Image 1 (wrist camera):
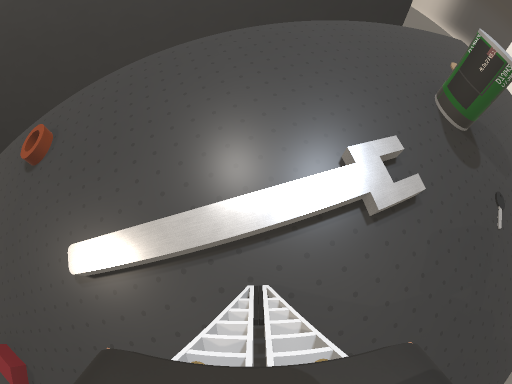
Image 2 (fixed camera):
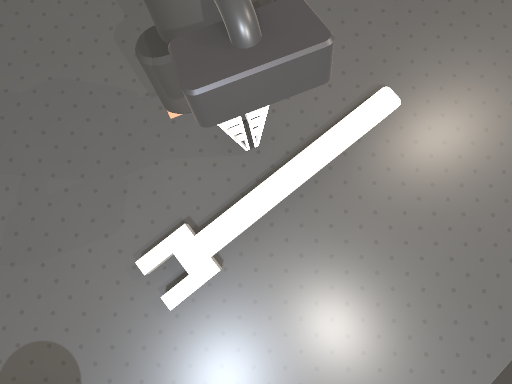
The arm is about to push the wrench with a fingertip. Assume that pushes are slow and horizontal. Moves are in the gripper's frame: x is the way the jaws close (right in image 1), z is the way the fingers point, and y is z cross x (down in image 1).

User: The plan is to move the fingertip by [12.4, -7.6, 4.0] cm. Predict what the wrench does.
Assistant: It slides, and turns counterclockwise by about 10° (seen from above).
